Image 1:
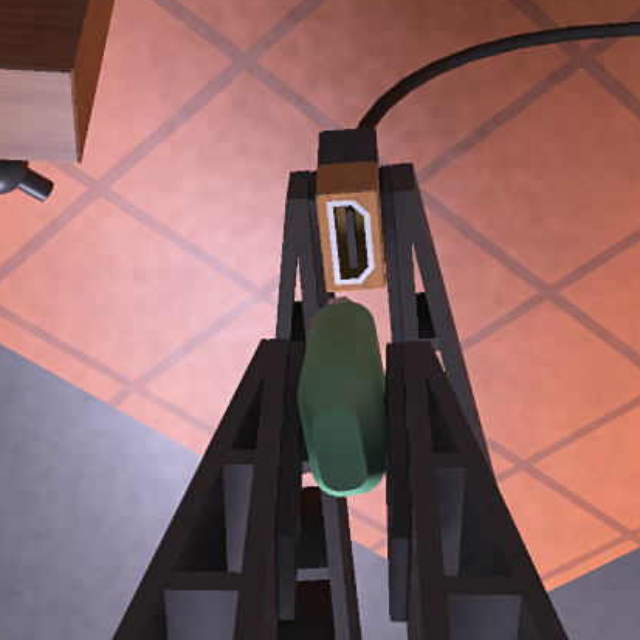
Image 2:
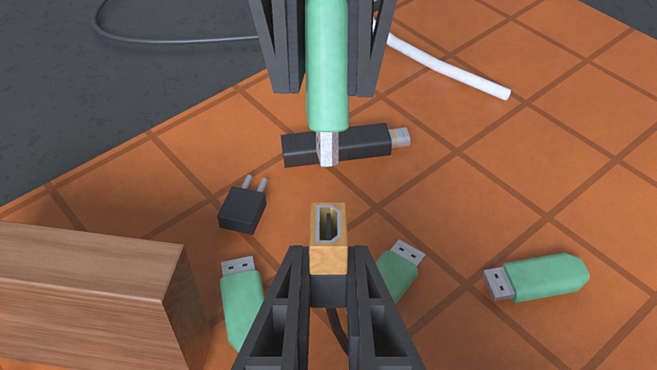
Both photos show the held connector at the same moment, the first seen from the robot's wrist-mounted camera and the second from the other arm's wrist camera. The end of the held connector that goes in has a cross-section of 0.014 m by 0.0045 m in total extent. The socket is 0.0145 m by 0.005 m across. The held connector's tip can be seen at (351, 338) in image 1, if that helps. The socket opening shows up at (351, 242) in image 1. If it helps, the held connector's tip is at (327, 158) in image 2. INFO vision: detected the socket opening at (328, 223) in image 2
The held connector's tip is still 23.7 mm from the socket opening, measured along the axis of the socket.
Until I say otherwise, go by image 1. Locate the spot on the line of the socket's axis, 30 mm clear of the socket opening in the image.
(351, 345)
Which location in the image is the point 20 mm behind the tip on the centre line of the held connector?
(346, 384)
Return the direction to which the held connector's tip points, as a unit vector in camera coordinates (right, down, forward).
[0.05, -0.25, 0.97]
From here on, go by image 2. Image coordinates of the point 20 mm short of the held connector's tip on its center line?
(326, 79)
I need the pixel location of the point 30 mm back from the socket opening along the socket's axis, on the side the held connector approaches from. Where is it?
(328, 131)
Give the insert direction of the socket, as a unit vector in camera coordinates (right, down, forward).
[0.00, 0.81, 0.59]
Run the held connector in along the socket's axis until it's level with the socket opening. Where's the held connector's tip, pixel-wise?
(327, 230)
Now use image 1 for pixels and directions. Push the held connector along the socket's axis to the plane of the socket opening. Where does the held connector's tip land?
(351, 258)
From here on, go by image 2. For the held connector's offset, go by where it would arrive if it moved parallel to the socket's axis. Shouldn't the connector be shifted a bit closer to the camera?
No
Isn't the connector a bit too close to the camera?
Yes
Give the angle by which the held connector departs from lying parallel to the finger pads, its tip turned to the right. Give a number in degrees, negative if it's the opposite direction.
2
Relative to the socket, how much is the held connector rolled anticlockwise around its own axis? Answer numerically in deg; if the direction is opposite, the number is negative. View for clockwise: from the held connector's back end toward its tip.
6
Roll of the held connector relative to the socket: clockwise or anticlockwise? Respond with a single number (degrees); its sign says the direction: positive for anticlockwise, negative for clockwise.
6
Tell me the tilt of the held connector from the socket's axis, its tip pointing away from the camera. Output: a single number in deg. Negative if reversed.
-17
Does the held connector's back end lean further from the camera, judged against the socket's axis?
yes
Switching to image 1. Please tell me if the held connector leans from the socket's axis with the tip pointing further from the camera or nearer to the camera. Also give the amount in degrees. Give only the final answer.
17° further
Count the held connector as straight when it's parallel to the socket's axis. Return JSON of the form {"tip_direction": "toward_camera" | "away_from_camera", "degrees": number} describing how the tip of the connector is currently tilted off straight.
{"tip_direction": "away_from_camera", "degrees": 17}
